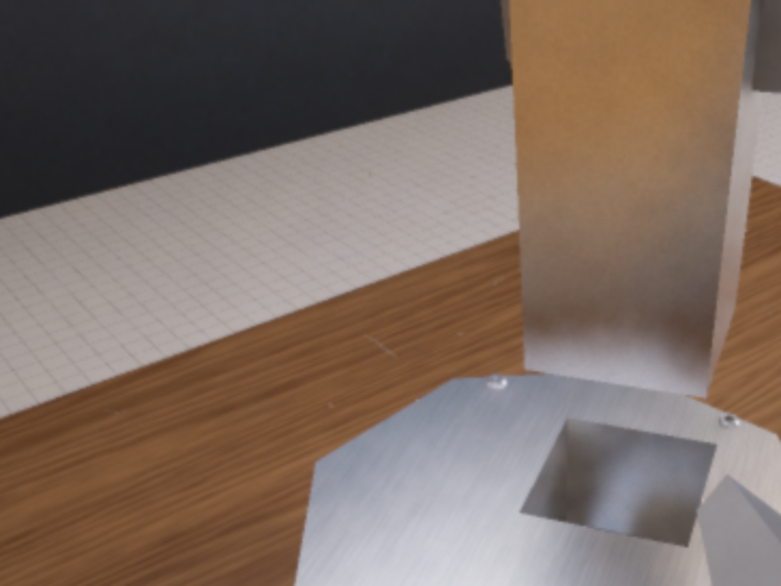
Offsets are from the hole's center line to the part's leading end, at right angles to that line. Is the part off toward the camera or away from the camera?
away from the camera

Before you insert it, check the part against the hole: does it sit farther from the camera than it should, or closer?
Farther

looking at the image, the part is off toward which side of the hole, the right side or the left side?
the right side

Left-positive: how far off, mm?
-1.0 mm

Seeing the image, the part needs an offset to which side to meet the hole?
The left
